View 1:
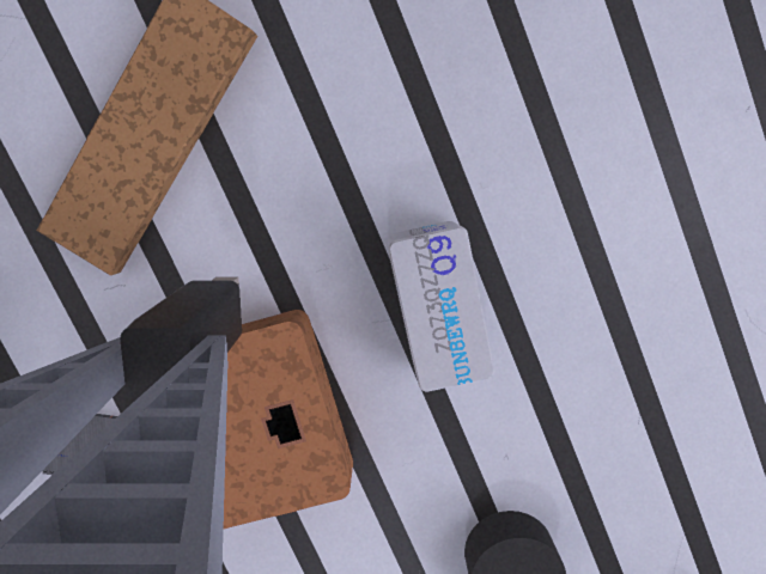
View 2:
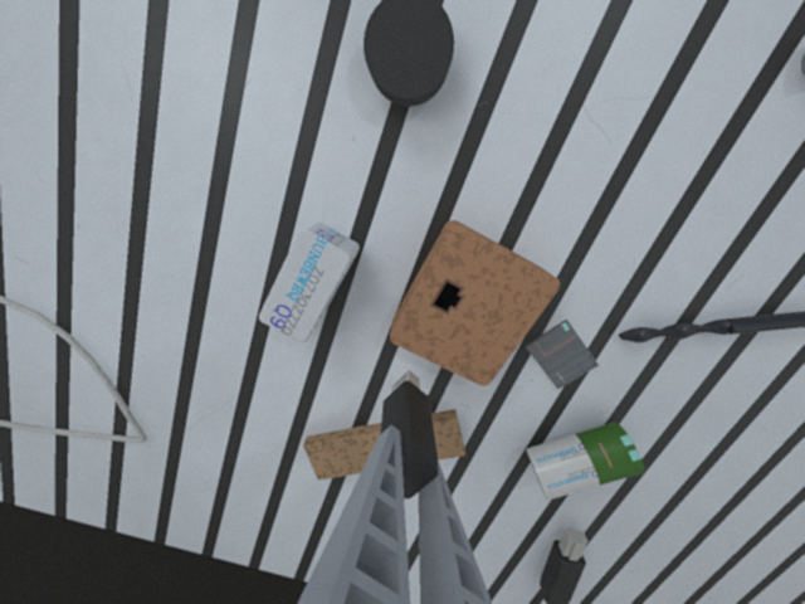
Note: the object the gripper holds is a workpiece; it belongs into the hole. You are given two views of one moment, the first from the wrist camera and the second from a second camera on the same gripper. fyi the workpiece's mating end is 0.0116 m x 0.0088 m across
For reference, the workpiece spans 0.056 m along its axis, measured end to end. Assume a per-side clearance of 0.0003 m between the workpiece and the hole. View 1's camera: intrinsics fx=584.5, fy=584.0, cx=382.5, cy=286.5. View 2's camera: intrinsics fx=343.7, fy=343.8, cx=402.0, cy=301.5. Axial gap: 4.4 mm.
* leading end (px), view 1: [228, 295]
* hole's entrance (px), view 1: [285, 424]
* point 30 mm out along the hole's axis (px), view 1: [266, 470]
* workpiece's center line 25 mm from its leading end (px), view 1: [203, 320]
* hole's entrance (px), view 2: [447, 296]
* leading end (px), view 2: [405, 381]
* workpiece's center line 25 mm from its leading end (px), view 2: [406, 414]
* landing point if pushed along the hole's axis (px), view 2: [405, 376]
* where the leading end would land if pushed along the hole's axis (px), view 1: [232, 292]

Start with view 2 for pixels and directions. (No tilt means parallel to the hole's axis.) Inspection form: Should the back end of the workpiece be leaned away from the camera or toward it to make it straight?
The back end should be leaned 2° away from the camera.

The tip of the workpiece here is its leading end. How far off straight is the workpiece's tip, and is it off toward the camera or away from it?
2°, away from the camera

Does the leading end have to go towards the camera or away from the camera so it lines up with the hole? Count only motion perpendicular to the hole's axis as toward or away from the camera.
towards

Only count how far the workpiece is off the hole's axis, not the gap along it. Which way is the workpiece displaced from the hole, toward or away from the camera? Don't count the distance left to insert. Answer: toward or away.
away

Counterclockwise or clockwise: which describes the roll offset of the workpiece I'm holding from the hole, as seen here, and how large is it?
Clockwise, 15°.

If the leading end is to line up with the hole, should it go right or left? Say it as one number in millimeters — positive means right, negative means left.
22

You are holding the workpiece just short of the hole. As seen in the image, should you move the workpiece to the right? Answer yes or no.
Yes
